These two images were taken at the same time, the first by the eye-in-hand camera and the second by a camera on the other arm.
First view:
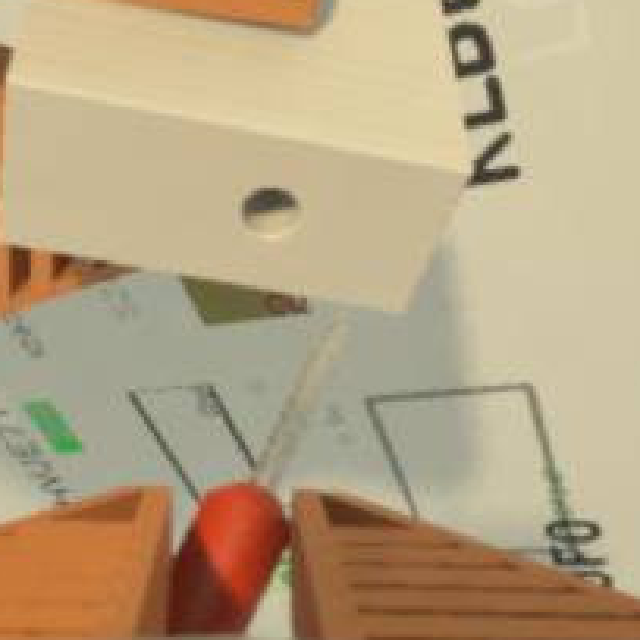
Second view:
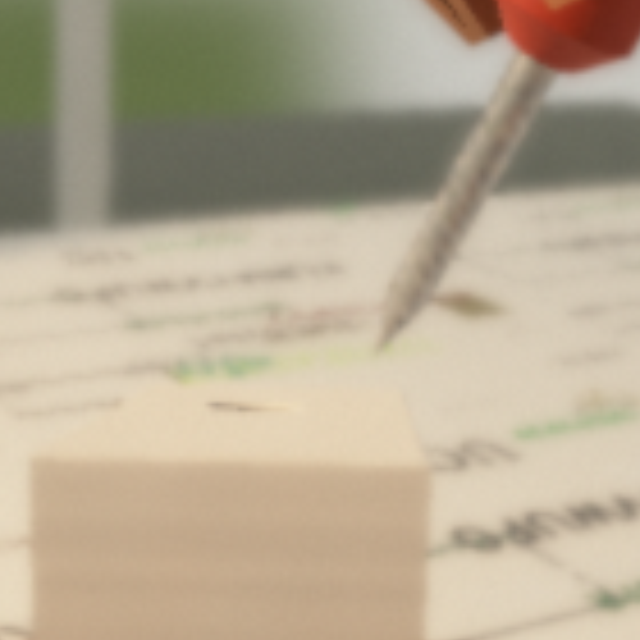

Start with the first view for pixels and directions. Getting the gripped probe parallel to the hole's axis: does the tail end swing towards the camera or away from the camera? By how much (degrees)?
Towards, 20 deg
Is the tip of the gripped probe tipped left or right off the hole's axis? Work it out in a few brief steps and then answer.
Tip at [348, 308]
20 mm back along its center line: [238, 536]
If it were straight, that would be at [363, 518]
The difference has a component of 127.4 px left
At about 14.3 px/mm, that's 127.4 / 14.3 = 8.9 mm
Its tail end leans asin(8.9 / 20) = 26° that way, so its tip points right
=> Right
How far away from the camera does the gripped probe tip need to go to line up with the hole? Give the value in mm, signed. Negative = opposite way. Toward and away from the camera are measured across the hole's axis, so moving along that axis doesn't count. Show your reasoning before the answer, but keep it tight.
The first view: tip at [348, 308], hole at [270, 214]
The second view: tip at [375, 352], hole at [255, 406]
Let g be the gap along the axis, d the offset away from the first view's camera, and s the offset to the right in the first view
s ≈ 5.6 mm
In the first view it looks 7.2 mm out along the axis: 0.62 g + 0.78 d - 0.04 s = 7.2
In the second view it looks 2.8 mm out along the axis: 1.0 g + 0.02 d + 0.09 s = 2.8
Solving: g = 2.1 mm, d = 7.8 mm
=> -7.8
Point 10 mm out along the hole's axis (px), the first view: [270, 309]
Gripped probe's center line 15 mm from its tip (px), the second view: [526, 82]
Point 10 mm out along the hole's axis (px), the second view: [258, 184]
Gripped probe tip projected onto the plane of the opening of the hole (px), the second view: [374, 395]
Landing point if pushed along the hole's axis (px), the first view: [347, 289]
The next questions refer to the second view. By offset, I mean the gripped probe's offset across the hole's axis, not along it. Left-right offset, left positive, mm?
-5.9 mm
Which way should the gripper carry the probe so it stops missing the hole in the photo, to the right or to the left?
It should carry it to the left.
